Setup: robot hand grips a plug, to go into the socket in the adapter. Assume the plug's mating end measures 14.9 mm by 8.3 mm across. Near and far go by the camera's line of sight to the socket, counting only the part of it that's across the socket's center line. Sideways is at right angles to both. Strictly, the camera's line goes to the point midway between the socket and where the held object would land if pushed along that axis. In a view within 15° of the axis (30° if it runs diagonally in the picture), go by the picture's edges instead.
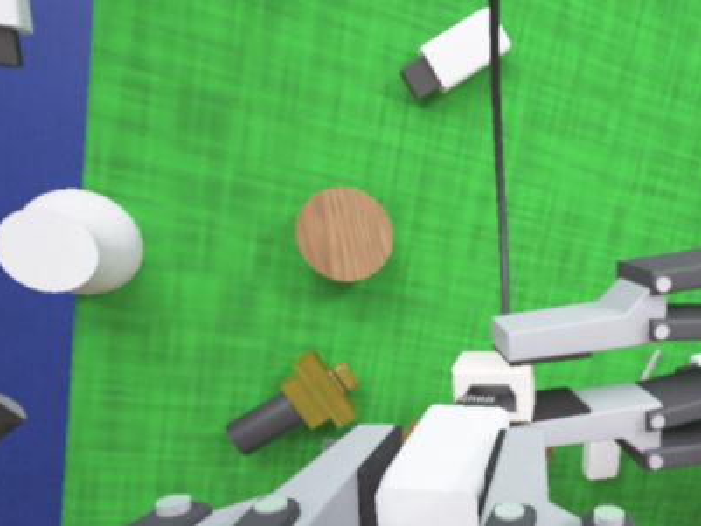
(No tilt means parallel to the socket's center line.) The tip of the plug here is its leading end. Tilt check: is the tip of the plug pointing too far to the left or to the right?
right
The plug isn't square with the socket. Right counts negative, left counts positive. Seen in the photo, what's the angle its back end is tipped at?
2°
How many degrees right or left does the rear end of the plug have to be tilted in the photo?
2° right.
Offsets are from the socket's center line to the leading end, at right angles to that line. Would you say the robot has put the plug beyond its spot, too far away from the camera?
Yes
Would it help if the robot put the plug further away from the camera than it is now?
No
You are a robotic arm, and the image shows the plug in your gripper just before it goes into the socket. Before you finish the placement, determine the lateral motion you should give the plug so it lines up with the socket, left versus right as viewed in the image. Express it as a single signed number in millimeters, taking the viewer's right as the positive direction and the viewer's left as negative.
+2 mm
